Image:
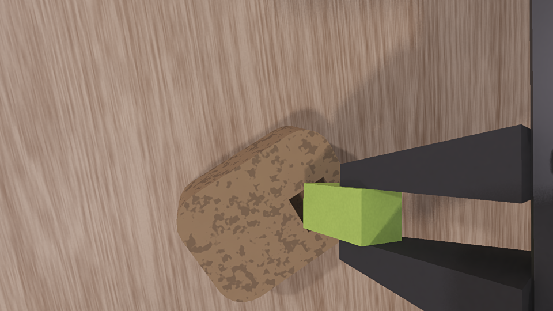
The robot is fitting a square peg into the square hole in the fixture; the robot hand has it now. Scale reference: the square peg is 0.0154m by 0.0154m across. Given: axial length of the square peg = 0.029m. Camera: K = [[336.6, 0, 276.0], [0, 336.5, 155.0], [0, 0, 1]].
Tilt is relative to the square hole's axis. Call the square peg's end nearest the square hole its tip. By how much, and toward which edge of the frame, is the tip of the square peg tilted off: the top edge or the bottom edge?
9° toward the bottom edge
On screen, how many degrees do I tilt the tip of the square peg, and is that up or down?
9°, up
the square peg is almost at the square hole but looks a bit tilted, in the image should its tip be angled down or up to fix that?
its tip should be angled up.
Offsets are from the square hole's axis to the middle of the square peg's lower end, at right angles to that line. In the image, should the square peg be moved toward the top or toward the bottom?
Bottom
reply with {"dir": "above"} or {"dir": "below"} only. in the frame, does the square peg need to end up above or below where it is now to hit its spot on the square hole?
{"dir": "below"}
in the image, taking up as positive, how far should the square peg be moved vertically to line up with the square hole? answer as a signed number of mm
-3 mm
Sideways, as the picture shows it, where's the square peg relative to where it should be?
Too far left
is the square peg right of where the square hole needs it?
no
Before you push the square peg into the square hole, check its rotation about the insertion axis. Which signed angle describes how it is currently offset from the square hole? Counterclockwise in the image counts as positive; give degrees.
-35°
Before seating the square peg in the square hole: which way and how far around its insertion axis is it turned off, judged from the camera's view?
clockwise 35°
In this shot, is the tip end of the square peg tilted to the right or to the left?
It's tilted to the left.
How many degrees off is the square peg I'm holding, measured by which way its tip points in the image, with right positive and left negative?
-14°
